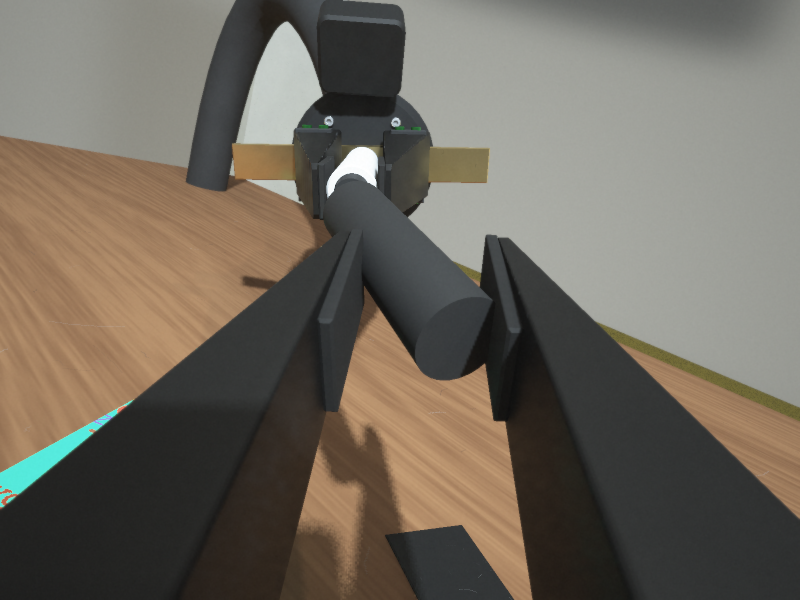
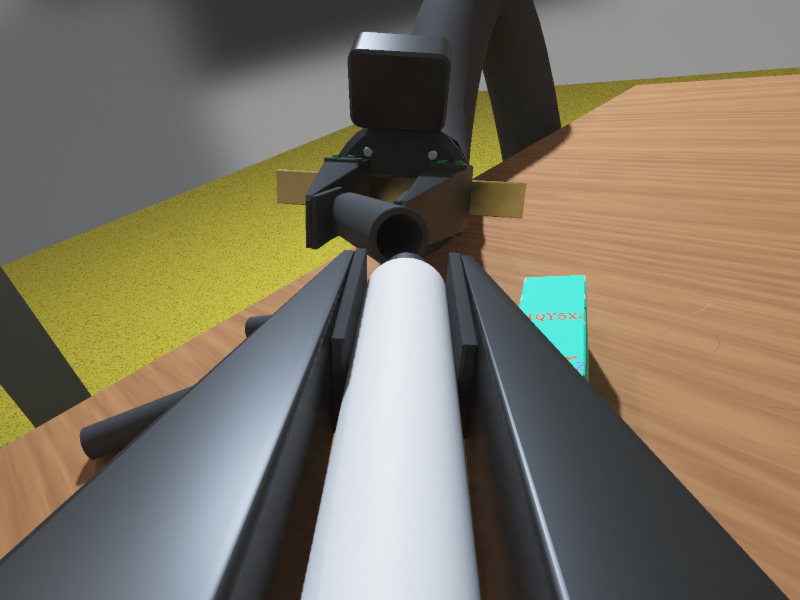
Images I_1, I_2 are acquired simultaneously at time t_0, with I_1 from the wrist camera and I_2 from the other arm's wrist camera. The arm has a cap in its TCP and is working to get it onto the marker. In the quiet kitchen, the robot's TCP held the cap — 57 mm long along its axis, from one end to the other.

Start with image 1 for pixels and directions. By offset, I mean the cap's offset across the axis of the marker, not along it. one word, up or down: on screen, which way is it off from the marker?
down
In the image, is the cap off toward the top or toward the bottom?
Bottom
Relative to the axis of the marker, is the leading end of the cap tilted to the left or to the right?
Left
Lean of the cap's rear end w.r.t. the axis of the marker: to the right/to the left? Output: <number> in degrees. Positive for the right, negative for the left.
20
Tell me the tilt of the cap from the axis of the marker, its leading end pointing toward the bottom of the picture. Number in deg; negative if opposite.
-12
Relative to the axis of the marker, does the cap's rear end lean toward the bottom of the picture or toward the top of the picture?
Down
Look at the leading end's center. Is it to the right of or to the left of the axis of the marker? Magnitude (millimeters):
2.3 mm right
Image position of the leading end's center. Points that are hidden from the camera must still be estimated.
[354, 212]
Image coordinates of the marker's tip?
[349, 199]
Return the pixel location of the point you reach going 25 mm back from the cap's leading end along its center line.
[390, 255]
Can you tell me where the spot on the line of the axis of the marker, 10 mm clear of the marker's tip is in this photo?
[347, 204]
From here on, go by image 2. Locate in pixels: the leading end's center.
[399, 238]
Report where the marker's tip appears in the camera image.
[407, 262]
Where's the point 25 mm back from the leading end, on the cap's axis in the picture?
[373, 226]
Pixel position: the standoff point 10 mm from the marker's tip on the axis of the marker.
[408, 246]
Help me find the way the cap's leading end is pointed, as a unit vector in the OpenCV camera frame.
[0.32, 0.26, -0.91]
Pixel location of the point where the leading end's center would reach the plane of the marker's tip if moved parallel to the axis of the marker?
[397, 264]
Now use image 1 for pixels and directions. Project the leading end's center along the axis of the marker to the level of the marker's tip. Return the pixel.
[357, 201]
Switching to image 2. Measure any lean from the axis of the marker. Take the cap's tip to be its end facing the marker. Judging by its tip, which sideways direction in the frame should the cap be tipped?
Left
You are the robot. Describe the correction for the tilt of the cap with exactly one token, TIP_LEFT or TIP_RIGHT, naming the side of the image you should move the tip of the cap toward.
TIP_LEFT
